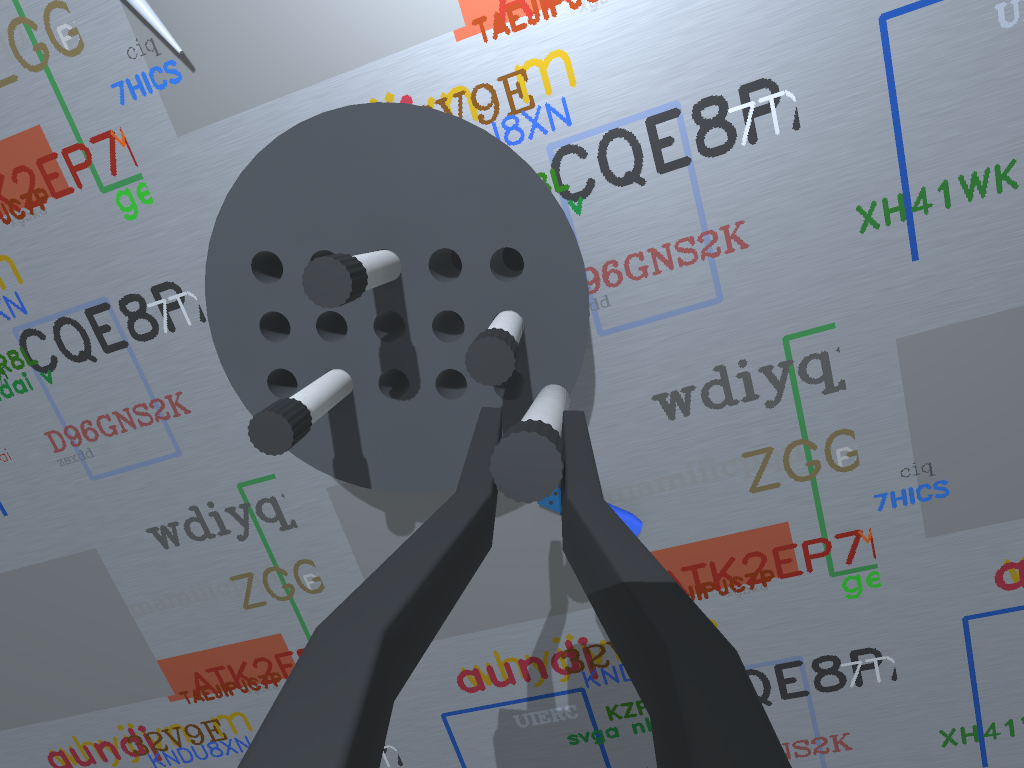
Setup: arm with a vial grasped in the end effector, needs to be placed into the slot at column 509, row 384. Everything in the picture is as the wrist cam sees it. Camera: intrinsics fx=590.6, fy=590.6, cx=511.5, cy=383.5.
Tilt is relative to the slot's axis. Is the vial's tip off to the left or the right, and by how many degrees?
The right, 4°
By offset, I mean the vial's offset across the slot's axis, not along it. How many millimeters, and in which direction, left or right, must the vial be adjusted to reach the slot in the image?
16.6 mm, left
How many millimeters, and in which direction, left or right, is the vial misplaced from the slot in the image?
16.6 mm, right
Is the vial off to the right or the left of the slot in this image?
The right
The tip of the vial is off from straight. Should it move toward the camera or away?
toward
